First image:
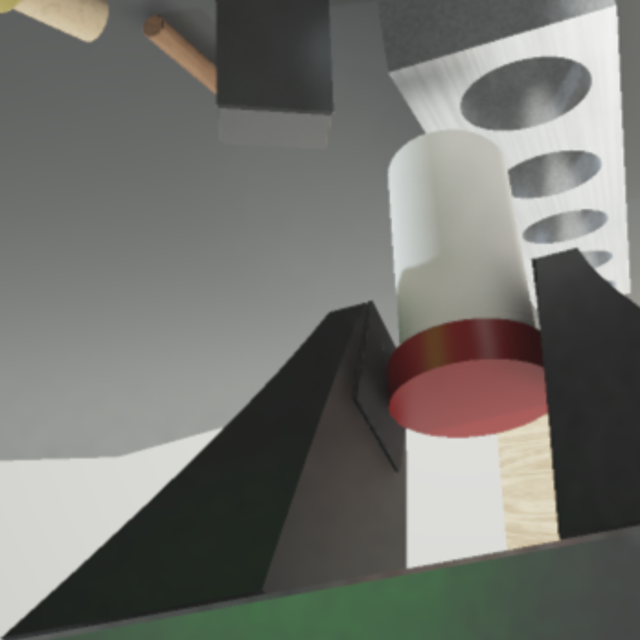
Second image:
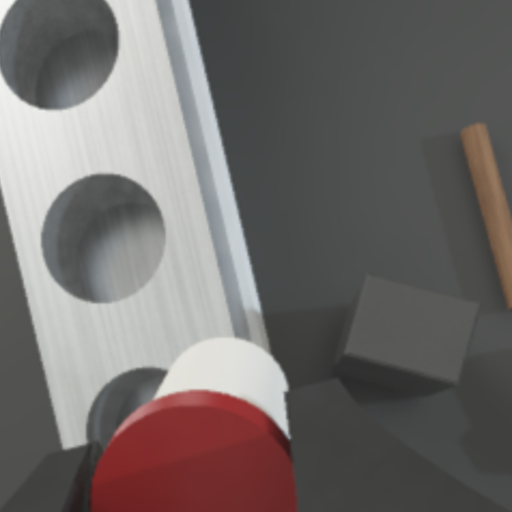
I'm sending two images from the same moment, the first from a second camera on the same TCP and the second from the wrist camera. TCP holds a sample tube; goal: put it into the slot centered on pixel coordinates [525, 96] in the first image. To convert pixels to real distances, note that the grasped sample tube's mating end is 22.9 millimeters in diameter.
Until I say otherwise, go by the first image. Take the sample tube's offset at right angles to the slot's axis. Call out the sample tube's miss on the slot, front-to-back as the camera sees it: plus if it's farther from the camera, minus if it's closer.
+3.9 mm
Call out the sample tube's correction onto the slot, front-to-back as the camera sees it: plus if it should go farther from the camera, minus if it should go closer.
-3.9 mm
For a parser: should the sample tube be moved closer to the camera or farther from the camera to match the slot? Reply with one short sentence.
It should be moved closer to the camera.
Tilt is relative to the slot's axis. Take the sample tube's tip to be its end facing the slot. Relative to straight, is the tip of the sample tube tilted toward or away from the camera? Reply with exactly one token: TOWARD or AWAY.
AWAY
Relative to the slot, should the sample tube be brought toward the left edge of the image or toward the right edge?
It should be brought toward the right edge.
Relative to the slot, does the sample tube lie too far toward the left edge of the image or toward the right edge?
It lies too far toward the left edge.
